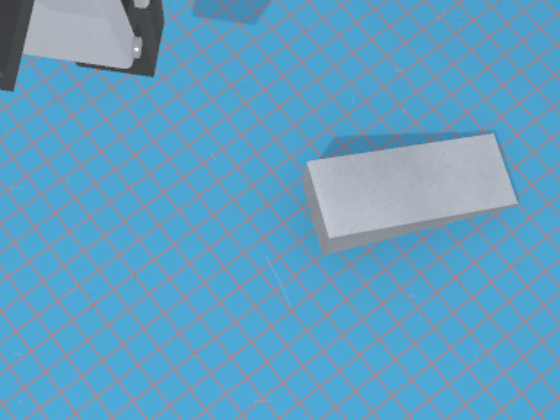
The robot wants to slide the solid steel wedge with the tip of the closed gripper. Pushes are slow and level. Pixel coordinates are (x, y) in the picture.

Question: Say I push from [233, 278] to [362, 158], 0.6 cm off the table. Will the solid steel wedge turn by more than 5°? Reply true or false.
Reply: true
